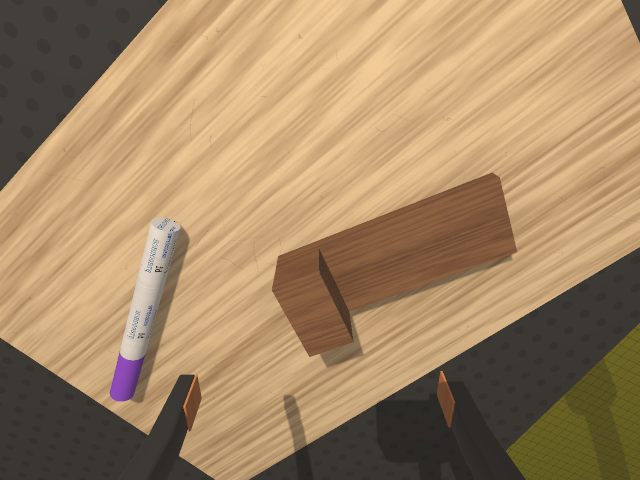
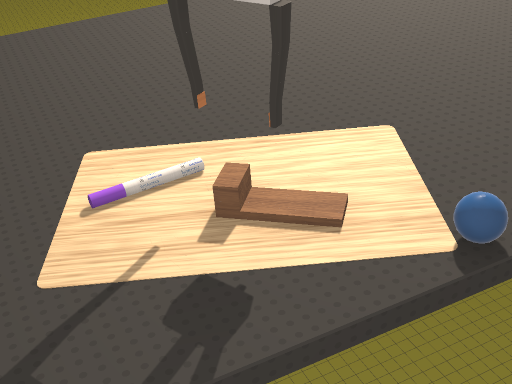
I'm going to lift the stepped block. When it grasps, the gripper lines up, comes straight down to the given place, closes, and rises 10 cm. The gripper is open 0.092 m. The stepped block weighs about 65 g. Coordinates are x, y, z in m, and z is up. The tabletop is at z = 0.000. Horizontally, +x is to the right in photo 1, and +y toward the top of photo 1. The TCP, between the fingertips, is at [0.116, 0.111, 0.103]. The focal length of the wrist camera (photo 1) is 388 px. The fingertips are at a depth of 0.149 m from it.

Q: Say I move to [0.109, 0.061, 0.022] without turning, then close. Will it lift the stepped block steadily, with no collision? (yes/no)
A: no
